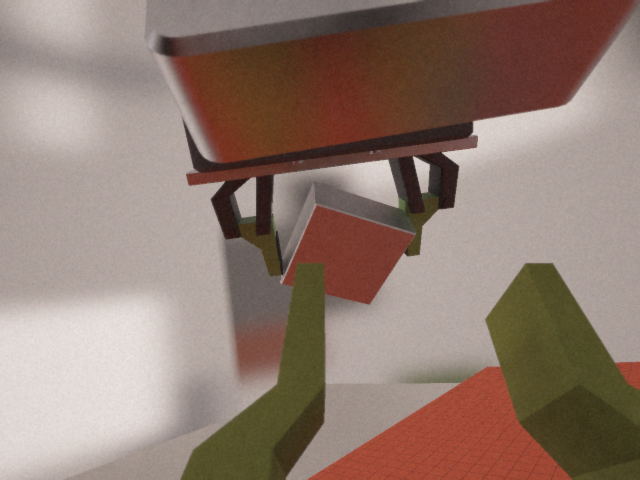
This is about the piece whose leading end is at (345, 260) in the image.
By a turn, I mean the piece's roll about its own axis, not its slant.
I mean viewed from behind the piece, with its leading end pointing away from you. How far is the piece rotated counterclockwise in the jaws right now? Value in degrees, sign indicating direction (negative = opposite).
26
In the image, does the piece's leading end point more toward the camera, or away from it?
Toward
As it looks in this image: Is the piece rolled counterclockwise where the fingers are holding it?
No
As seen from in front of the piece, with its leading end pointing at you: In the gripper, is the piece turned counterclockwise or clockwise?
Clockwise
